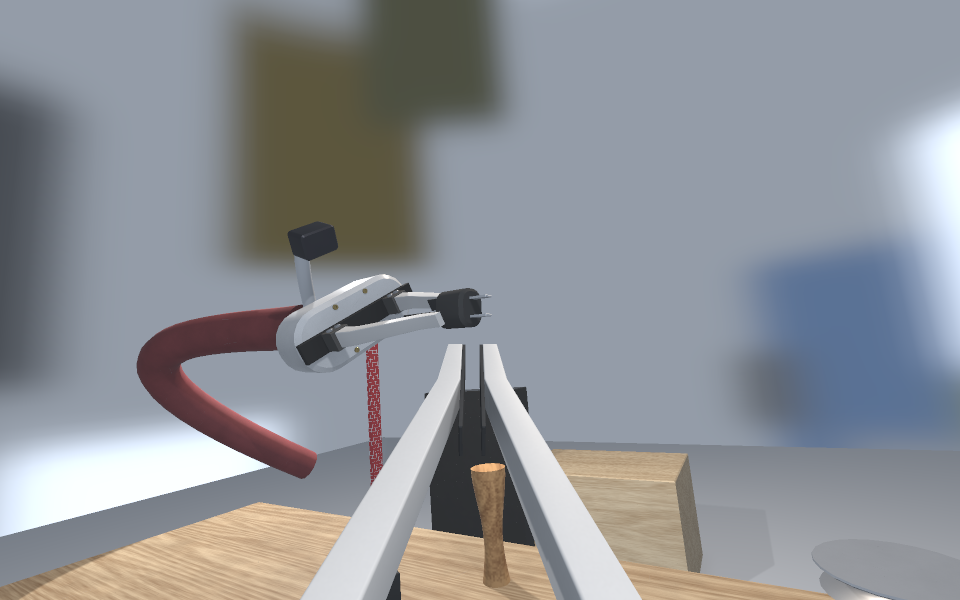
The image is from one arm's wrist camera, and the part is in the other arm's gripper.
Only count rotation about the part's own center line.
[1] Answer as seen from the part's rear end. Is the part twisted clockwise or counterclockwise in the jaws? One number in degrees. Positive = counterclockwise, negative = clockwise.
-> 29.2

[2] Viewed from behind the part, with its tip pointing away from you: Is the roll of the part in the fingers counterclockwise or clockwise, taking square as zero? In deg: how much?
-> 29.2 deg counterclockwise
